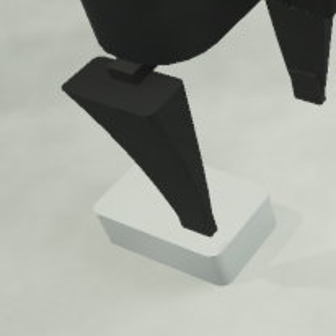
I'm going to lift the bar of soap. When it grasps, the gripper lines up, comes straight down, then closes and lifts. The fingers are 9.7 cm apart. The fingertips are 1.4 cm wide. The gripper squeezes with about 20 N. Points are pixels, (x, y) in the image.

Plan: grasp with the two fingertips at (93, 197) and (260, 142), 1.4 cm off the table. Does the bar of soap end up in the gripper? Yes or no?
No
